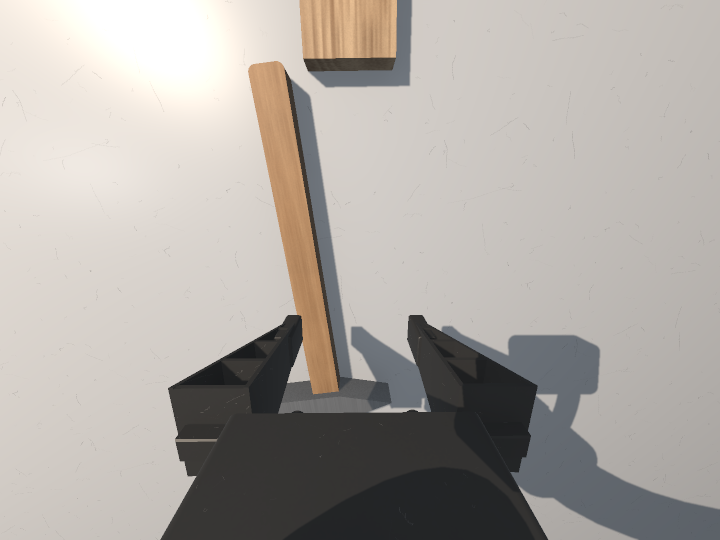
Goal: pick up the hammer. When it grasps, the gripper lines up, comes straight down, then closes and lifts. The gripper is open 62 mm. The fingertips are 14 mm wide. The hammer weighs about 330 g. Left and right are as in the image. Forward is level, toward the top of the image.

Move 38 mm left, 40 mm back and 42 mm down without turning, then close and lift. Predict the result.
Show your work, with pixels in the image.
Open fingertips: [266, 348] and [346, 348]
Their height above the table: 10 mm
Way in: clear.
The fingers overlap it by 7 mm from their tips.
Width at the pads: 24 mm
Once gripped, the pads press on it head-on.
Weight: about 330 g
Center of mass: [322, 381], 29 mm horizontally from the middle of where it's gripped
The pads can hold that.
Answer: It's held firmly, and lifts cleanly.

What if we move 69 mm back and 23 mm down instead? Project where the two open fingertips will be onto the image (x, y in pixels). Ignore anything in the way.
[314, 397] and [397, 396]

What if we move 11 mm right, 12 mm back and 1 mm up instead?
[322, 347] and [425, 346]

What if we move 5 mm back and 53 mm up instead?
[277, 402] and [432, 401]

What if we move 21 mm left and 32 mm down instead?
[281, 306] and [369, 306]

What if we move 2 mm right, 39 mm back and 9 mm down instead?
[311, 374] and [404, 374]

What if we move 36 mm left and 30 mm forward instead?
[234, 280] and [346, 280]

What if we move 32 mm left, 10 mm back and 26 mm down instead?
[264, 323] and [354, 323]

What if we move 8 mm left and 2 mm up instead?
[288, 329] and [395, 329]
